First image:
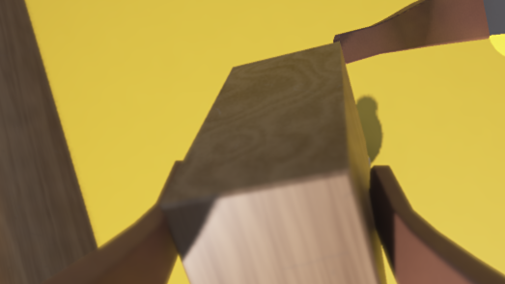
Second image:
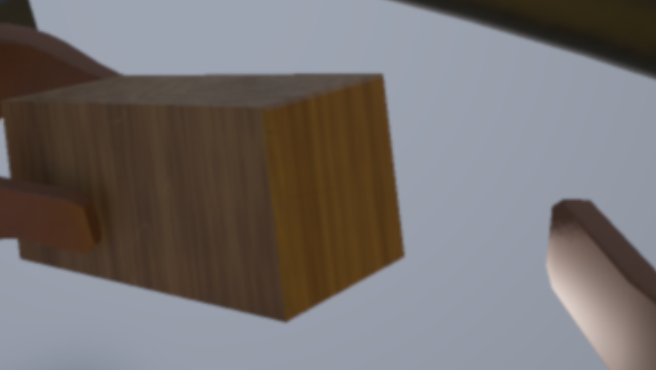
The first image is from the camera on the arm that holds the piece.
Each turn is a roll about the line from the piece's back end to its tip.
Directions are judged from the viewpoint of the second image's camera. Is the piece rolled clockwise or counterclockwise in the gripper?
clockwise

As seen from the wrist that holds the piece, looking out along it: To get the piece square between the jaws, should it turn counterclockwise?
no

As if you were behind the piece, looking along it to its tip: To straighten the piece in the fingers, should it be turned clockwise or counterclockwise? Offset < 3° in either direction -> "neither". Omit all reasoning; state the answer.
clockwise
